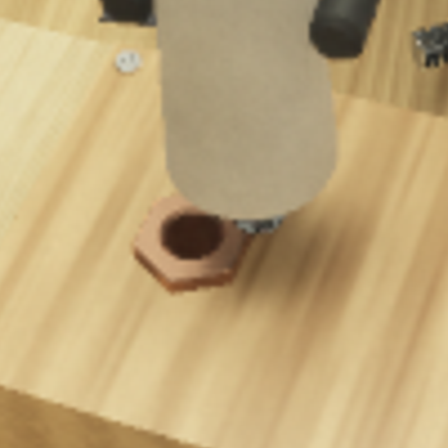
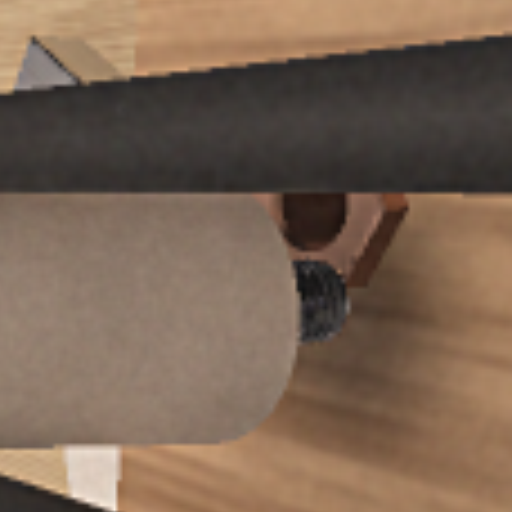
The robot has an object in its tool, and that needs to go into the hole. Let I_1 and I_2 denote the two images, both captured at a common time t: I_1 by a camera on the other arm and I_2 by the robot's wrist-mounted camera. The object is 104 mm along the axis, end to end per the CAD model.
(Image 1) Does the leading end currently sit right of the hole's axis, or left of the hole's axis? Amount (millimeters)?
12.7 mm right
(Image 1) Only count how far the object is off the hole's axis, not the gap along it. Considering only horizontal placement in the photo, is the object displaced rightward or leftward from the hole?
It's displaced rightward.
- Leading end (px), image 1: (258, 214)
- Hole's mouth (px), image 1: (191, 233)
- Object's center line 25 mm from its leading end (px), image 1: (249, 126)
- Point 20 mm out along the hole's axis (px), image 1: (180, 165)
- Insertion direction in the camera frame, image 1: [0.04, 0.65, 0.76]
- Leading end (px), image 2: (319, 300)
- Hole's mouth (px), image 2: (308, 200)
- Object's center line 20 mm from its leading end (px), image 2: (187, 306)
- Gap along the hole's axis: 3.2 mm
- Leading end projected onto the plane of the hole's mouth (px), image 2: (338, 299)
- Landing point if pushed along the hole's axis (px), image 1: (259, 225)
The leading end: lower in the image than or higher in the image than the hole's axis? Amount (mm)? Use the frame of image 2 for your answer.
12.1 mm lower
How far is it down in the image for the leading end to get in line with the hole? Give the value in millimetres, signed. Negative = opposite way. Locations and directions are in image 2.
-12.1
